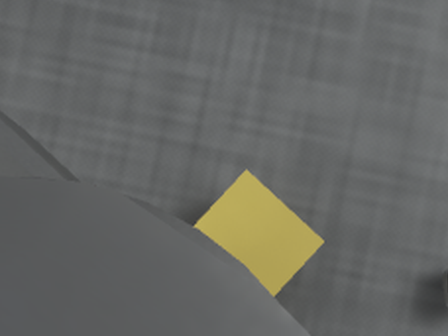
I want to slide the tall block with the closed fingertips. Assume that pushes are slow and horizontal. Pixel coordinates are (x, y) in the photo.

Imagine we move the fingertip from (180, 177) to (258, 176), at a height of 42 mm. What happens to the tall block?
It slides, and turns clockwise by about 30° (seen from above).
